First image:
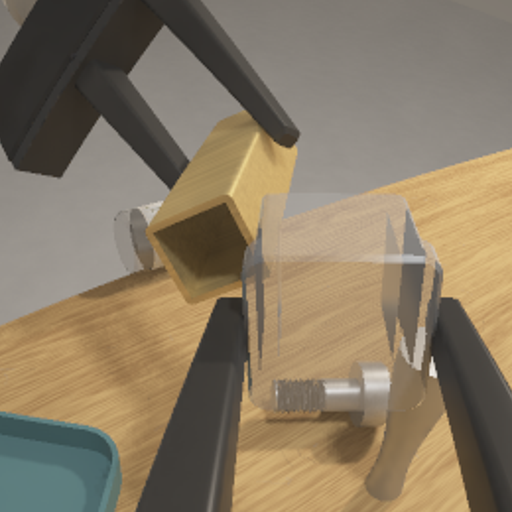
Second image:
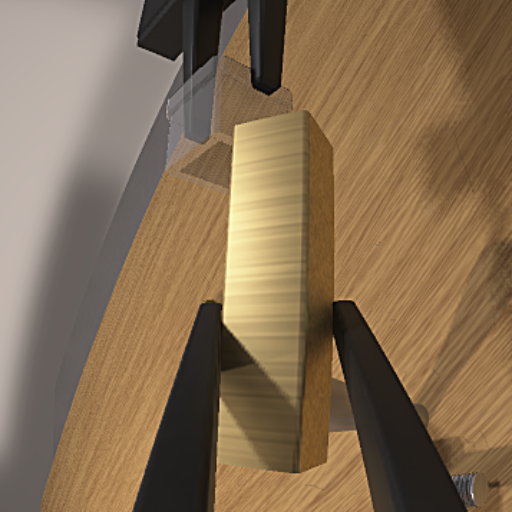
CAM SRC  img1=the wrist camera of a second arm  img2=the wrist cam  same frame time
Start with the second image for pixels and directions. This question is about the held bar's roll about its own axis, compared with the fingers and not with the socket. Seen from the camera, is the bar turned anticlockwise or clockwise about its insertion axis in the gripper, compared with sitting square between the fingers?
Anticlockwise

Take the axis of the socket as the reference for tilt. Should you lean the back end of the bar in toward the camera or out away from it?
toward

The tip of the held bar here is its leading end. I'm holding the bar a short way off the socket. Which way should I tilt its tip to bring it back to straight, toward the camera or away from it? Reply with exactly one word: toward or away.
away

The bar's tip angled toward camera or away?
toward

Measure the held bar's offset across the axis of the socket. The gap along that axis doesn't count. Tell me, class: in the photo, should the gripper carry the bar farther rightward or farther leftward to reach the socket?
It should carry it farther leftward.

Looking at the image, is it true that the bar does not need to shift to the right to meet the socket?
Yes

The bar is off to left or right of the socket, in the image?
Right

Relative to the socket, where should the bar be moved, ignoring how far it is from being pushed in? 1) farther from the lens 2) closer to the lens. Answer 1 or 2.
1

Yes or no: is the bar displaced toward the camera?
Yes

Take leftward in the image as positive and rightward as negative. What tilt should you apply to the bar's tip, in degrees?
2.4°

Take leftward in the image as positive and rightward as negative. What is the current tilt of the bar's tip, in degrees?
-2.4°

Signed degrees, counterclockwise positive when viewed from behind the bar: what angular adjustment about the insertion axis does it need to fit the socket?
+23.5

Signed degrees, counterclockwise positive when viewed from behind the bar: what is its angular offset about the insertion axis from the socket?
-23.5

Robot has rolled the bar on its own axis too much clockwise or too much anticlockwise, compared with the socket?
clockwise
